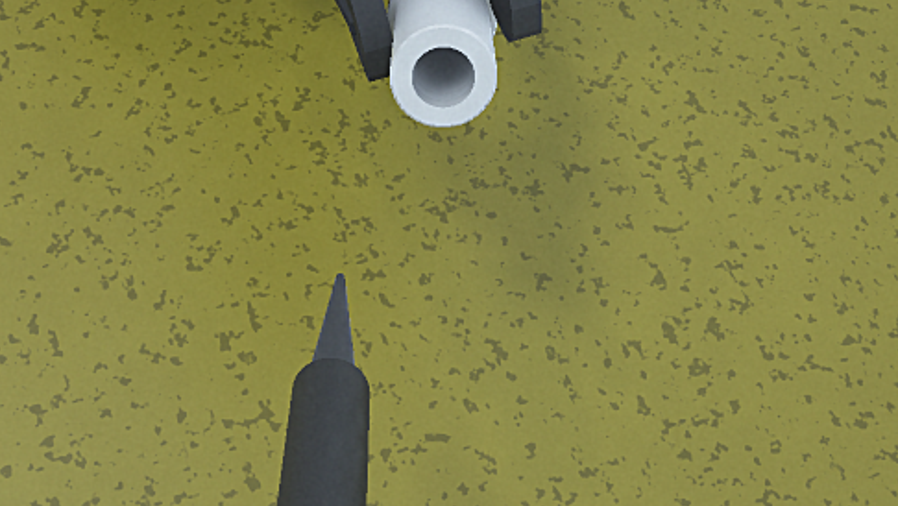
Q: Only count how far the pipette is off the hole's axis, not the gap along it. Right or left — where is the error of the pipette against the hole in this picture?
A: Left
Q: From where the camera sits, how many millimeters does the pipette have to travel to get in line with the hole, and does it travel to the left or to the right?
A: 12.7 mm, to the right
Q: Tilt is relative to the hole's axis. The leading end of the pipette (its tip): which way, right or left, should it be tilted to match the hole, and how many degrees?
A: Right, 2°
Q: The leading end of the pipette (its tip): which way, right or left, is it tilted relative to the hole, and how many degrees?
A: Left, 2°
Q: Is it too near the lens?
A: No
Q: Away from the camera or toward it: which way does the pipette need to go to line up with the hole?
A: toward
